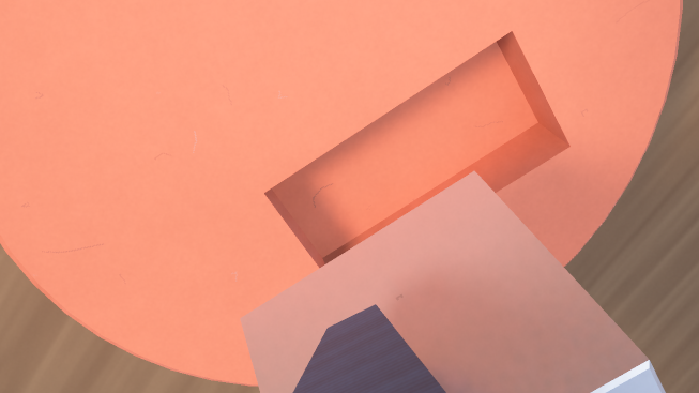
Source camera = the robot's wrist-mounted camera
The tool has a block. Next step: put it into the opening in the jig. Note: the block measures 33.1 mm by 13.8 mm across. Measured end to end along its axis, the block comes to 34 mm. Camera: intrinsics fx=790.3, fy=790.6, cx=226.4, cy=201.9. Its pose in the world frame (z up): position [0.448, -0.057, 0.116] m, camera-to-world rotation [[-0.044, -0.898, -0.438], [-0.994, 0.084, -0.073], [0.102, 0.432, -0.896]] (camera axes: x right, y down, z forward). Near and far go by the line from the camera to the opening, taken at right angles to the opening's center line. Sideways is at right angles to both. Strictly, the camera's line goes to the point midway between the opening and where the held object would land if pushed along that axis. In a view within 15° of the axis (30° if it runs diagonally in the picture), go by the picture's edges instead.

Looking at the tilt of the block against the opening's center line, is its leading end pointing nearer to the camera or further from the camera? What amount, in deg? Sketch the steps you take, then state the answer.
Leading end at (378,281)
10 mm back along its center line: (406,331)
If it were straight, that would be at (403,327)
The difference has a component of 6.4 px further from the camera
At about 7.08 px/mm, that's 6.4 / 7.08 = 0.9 mm
Its rear end leans asin(0.9 / 10) = 5° that way, so its leading end points nearer to the camera
Answer: Nearer, 5 degrees

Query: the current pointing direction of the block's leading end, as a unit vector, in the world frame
[0.07, 0.05, -1.00]

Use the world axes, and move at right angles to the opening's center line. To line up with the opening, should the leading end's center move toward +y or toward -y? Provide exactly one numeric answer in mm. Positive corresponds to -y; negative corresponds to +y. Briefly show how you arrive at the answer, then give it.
Move to the right ≈ 12.4 mm, along [0.52, -0.85, 0.00]
Move further from the camera ≈ 0.5 mm, along [-0.85, -0.52, 0.00]
y: 12.4 × -0.85 + 0.5 × -0.52 = -10.8 mm
Answer: 10.8

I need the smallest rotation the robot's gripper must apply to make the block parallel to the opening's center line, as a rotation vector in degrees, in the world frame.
[-3, 4, 0]

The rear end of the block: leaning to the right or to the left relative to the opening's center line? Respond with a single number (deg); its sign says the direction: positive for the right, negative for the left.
0

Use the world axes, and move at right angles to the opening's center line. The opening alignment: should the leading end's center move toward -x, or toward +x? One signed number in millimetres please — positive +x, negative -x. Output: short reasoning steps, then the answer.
Move to the right ≈ 12.4 mm, along [0.52, -0.85, 0.00]
Move further from the camera ≈ 0.5 mm, along [-0.85, -0.52, 0.00]
x: 12.4 × 0.52 + 0.5 × -0.85 = 6.0 mm
Answer: 6.0

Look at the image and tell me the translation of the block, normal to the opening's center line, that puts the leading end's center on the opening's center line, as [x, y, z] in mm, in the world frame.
[6.1, -10.8, 0.0]

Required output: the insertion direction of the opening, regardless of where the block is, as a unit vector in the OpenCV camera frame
[-0.10, -0.43, 0.90]

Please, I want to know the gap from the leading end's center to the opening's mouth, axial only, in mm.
18.8 mm

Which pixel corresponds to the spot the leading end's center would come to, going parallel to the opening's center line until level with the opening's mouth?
(343,213)
